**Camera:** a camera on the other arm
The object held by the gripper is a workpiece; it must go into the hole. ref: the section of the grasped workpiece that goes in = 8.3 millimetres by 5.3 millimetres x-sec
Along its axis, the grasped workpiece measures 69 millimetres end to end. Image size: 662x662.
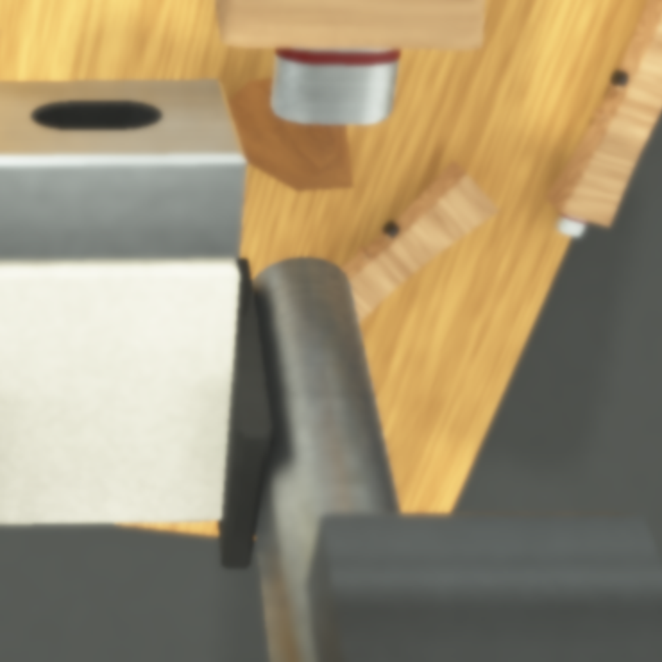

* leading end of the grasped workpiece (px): x=330, y=111
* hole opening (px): x=96, y=114
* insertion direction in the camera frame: [0.00, 0.83, 0.55]
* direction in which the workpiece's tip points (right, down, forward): [0.00, 0.83, 0.55]

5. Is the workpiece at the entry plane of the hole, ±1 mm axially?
yes
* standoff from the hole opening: 0.0002 m
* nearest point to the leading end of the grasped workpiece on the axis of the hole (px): x=96, y=112
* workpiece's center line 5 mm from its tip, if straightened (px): x=338, y=38
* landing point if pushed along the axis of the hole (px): x=330, y=113

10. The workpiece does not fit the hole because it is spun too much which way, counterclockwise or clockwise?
clockwise

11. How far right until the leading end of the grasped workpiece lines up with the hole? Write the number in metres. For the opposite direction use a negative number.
-0.0161

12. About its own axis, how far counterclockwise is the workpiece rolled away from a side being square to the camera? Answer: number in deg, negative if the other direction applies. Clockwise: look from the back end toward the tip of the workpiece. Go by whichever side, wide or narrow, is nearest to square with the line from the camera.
9

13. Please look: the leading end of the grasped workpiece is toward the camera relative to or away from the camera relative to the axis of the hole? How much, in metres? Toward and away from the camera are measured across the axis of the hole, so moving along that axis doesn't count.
0.0017 m away
